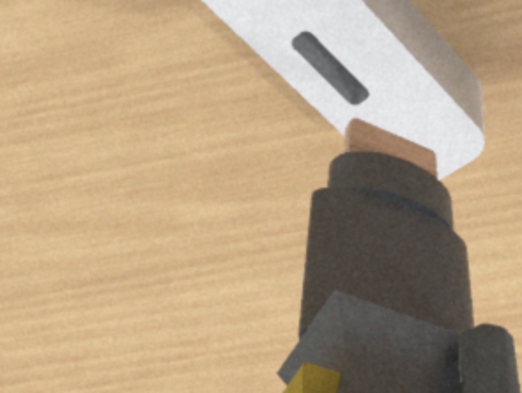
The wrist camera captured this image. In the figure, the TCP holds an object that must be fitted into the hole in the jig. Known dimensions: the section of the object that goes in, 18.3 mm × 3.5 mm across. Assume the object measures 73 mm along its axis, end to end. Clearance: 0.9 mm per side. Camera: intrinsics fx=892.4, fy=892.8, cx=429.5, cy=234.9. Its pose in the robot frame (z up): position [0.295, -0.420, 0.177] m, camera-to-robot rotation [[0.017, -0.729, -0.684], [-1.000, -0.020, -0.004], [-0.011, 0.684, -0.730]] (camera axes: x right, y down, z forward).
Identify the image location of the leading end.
(391, 140)

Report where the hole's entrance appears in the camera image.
(331, 69)

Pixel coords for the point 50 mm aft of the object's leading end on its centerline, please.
(392, 344)

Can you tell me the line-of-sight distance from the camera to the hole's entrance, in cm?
18.7 cm

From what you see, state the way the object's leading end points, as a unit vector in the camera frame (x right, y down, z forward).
[-0.04, -0.68, 0.73]

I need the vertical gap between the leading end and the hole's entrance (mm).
21.9 mm

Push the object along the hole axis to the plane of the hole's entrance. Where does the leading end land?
(395, 76)

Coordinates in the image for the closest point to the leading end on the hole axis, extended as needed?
(320, 133)

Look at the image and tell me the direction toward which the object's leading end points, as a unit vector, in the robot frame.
[0.00, 0.05, -1.00]

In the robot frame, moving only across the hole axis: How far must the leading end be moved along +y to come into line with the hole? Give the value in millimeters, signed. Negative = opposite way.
13.2

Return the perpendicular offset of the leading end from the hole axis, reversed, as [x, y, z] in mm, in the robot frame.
[1.3, 13.2, 0.0]

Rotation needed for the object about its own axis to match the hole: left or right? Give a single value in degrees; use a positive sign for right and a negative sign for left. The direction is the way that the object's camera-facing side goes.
22

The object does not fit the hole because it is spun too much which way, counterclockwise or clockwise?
counterclockwise

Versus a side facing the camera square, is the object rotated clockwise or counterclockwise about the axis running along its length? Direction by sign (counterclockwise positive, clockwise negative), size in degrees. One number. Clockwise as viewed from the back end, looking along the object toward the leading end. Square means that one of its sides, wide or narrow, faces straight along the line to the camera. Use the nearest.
-28

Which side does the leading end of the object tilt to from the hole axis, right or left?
Left

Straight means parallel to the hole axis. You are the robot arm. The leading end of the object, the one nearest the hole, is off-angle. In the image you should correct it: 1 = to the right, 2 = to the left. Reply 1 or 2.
1

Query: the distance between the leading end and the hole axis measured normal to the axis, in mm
13.3 mm
